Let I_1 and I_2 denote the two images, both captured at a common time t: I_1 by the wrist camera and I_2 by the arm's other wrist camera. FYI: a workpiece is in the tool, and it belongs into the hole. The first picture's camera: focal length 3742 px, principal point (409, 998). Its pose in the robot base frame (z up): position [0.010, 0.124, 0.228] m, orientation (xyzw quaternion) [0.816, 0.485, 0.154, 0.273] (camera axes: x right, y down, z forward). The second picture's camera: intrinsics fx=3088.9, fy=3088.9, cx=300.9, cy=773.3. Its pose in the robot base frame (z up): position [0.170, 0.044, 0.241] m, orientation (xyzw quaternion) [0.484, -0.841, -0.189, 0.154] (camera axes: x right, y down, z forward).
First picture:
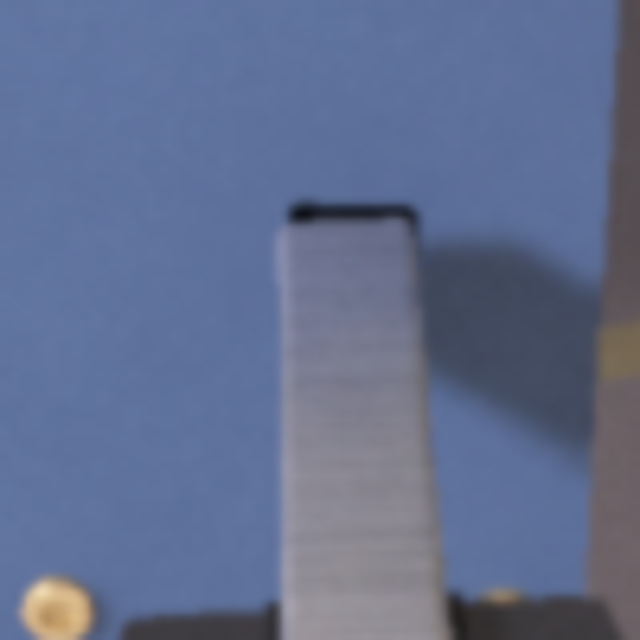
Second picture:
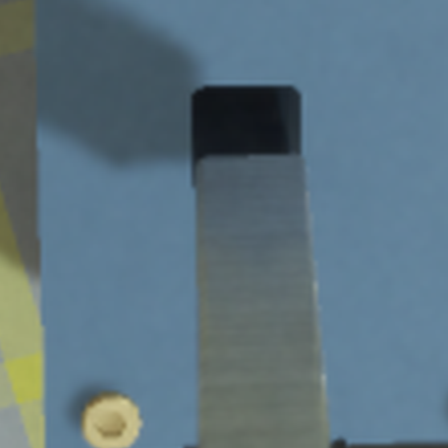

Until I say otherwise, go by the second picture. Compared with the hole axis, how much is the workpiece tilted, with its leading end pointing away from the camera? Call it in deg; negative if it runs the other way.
-4
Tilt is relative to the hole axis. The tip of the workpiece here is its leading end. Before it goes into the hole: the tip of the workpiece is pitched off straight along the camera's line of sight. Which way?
Toward the lens
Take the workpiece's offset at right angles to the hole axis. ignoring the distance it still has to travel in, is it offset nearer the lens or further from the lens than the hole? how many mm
further from the lens, 2.7 mm
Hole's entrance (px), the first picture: (352, 265)
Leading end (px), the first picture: (349, 282)
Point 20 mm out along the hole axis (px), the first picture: (343, 407)
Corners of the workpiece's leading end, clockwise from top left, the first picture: (278, 221), (413, 215), (418, 341), (286, 348)
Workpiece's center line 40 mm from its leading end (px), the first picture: (361, 553)
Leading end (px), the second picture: (252, 206)
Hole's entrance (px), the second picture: (246, 140)
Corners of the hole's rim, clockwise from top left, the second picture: (191, 86), (301, 85), (299, 193), (191, 194)
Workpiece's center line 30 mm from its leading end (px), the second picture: (260, 369)
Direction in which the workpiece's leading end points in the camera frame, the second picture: [-0.03, -0.53, 0.85]
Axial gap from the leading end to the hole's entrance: 8.3 mm
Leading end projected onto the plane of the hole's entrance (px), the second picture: (246, 174)
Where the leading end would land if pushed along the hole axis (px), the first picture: (352, 226)
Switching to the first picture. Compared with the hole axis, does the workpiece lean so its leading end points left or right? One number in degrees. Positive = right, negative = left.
-2
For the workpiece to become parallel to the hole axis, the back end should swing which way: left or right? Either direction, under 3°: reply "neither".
neither
